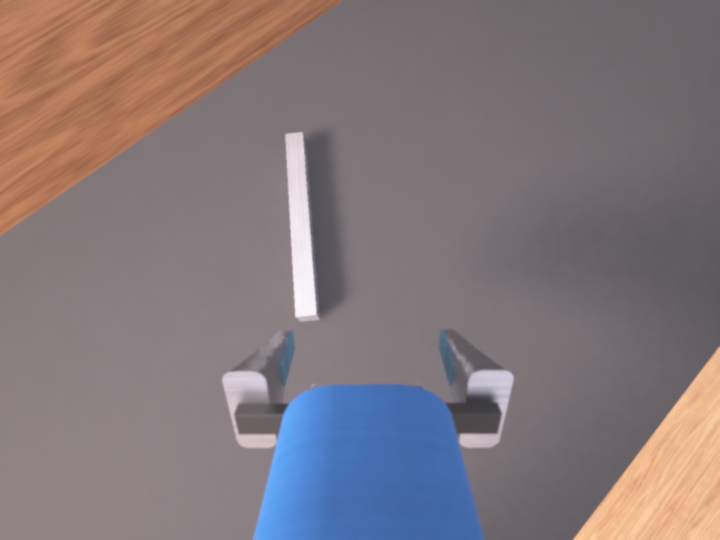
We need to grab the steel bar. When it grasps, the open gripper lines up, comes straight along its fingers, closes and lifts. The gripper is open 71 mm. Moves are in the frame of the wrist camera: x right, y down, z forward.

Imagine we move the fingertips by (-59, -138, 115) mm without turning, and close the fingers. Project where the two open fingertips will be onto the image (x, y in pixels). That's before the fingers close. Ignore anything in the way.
(247, 141) and (334, 140)

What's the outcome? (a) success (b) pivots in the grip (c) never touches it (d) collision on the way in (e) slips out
c

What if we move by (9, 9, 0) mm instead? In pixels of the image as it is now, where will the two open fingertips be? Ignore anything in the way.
(312, 357) and (457, 356)

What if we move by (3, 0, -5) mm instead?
(298, 341) and (449, 340)

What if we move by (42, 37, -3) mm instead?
(380, 416) and (529, 416)

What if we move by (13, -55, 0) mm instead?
(320, 227) and (466, 226)

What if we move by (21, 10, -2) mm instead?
(336, 361) and (483, 360)

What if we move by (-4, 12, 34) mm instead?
(298, 348) and (420, 347)

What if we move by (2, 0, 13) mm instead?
(302, 334) and (438, 333)

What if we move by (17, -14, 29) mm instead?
(333, 304) and (458, 303)
